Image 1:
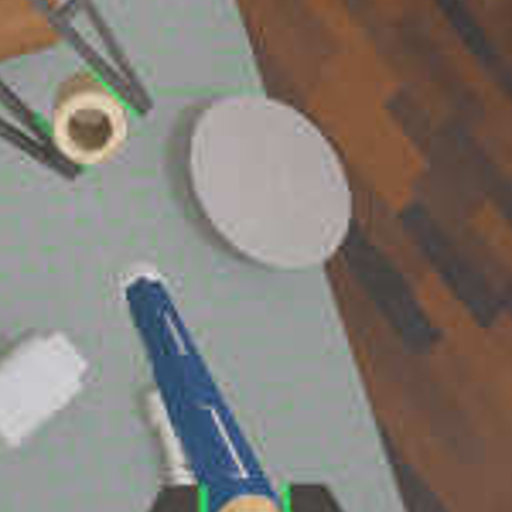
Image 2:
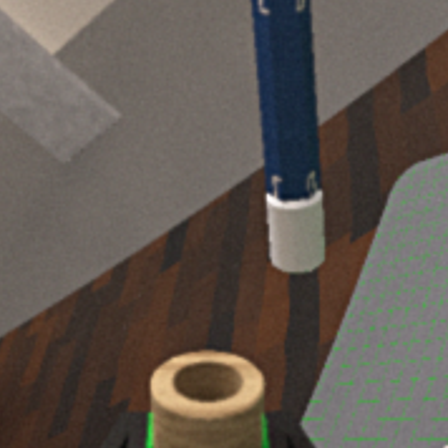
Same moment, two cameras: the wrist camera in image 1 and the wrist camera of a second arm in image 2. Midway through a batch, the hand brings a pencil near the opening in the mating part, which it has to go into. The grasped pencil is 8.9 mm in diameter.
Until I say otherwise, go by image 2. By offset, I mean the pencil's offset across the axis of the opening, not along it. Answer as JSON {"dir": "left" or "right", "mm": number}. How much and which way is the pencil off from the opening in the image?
{"dir": "right", "mm": 12.8}
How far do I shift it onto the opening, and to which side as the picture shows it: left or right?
12.8 mm to the left
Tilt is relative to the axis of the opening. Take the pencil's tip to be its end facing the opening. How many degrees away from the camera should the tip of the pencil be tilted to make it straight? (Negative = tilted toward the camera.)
-3°
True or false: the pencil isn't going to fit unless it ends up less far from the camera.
True
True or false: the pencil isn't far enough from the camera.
False
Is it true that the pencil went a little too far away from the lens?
Yes
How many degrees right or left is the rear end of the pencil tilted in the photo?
5° left.
